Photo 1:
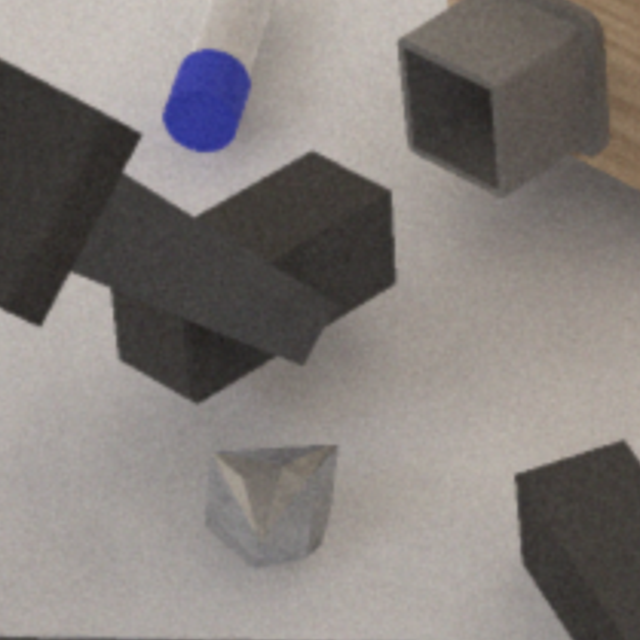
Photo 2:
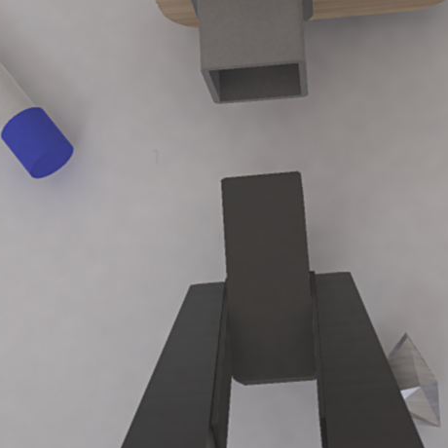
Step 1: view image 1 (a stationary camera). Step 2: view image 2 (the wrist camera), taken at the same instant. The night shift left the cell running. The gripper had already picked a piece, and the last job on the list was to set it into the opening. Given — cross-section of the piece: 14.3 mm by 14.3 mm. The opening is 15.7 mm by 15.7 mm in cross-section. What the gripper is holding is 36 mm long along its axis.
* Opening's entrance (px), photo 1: (451, 118)
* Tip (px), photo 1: (357, 215)
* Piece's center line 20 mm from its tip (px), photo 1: (245, 281)
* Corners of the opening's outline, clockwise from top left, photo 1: (404, 46), (490, 90), (499, 190), (414, 146)
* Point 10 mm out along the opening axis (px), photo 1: (397, 153)
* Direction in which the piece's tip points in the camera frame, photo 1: [0.66, -0.49, 0.56]
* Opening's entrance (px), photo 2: (257, 83)
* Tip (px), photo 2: (263, 185)
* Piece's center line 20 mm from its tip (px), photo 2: (271, 290)
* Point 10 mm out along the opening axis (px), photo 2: (260, 136)
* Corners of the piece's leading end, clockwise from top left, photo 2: (224, 177), (297, 170), (300, 192), (233, 198)
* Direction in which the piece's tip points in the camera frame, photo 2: [-0.07, -0.98, 0.20]
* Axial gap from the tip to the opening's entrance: 18 mm
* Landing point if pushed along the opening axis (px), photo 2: (258, 94)
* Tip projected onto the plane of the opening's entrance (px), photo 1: (453, 152)
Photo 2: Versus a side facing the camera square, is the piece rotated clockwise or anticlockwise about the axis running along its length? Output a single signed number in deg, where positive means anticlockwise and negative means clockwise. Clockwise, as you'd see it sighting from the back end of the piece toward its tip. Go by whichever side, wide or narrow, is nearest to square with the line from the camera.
4
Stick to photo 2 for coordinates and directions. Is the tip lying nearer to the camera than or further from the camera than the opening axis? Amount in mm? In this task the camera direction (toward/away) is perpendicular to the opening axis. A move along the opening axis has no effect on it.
6 mm further
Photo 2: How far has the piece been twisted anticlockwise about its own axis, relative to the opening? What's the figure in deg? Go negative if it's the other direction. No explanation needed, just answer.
0
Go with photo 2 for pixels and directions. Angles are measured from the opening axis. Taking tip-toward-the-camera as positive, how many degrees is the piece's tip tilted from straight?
-4 degrees
